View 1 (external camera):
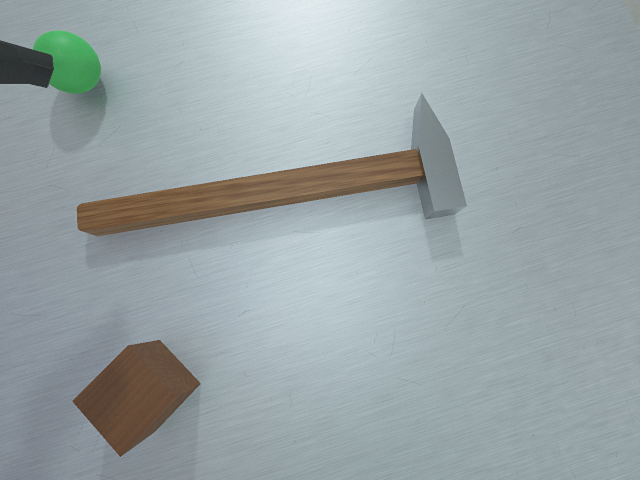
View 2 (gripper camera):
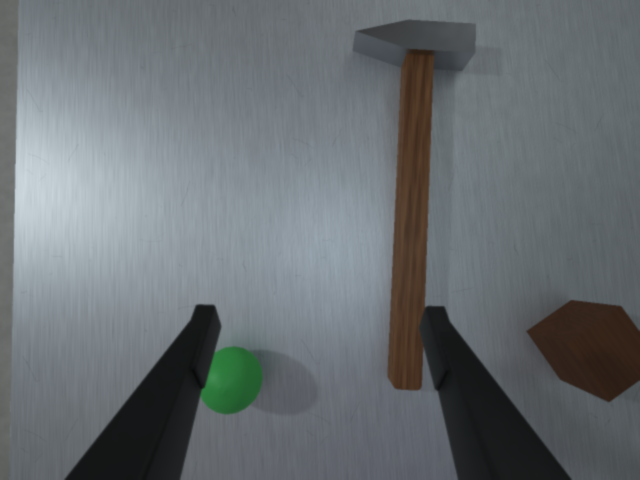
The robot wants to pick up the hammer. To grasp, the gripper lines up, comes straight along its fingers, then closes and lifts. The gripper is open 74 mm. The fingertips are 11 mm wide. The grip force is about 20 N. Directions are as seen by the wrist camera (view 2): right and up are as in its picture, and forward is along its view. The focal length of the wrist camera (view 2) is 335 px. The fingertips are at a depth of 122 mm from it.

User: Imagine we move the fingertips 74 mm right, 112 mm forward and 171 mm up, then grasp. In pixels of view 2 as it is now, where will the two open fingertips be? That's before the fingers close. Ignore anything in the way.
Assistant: (372, 36) and (478, 36)

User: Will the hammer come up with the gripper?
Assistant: No.

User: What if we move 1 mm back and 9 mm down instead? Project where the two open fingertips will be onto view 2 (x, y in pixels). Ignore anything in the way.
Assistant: (218, 342) and (422, 343)

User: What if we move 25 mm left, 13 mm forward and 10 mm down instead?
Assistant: (167, 333) and (350, 334)
